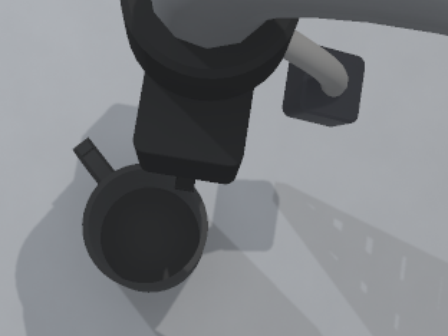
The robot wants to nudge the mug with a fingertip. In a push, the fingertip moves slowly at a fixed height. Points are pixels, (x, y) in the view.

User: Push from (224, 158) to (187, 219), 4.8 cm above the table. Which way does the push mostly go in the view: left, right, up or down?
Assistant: down

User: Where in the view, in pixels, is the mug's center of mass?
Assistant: (141, 224)

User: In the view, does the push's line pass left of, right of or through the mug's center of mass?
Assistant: Right of it

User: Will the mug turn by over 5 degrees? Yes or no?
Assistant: Yes
